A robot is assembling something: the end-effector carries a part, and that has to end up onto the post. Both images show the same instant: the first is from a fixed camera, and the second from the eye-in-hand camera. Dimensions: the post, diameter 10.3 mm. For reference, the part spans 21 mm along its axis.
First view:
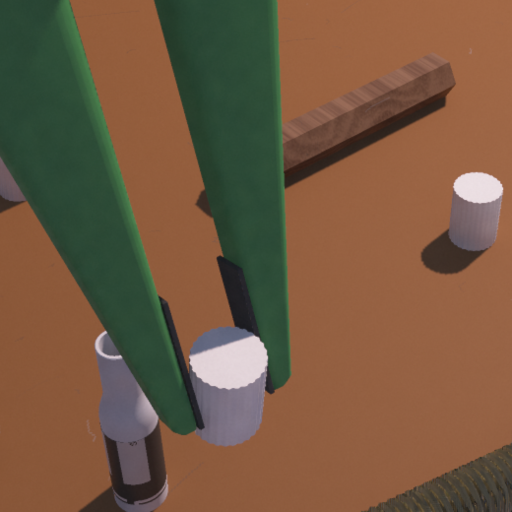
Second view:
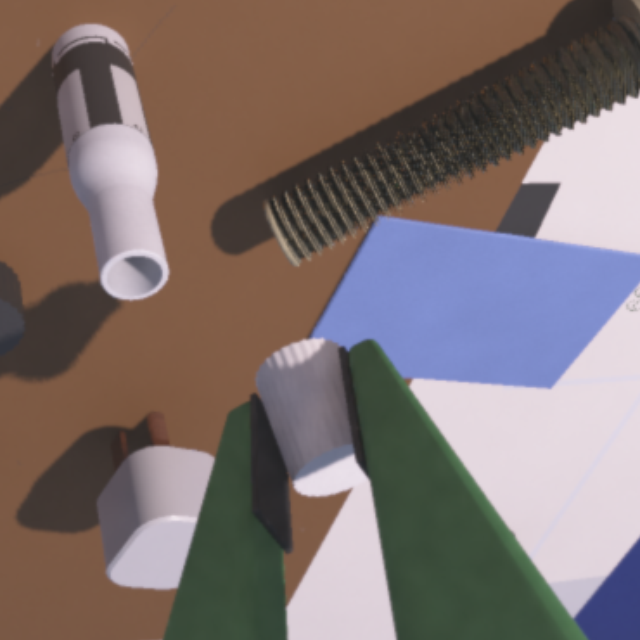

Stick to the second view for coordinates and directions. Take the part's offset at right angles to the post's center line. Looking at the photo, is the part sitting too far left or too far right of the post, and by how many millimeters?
Too far right, 21.6 mm
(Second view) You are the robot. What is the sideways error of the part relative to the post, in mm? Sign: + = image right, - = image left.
+21.6 mm
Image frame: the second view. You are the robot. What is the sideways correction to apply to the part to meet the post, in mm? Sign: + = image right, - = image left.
-21.6 mm
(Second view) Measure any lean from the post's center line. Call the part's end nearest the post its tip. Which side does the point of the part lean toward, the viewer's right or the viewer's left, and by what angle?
The viewer's left, 3.9°
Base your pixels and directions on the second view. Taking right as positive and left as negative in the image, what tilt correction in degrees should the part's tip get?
3.9°
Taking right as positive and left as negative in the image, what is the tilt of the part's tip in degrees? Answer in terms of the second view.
-3.9°
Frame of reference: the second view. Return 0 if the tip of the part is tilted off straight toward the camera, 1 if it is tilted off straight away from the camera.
0
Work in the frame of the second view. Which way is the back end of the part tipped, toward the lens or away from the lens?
Away from the lens
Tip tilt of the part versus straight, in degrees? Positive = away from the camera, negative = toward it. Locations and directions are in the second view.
-6.0°
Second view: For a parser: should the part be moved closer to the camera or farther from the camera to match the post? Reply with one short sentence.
It should be moved closer to the camera.
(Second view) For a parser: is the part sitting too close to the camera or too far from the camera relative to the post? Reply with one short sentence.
It is too far from the camera.
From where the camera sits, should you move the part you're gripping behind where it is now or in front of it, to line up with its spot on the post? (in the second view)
In front
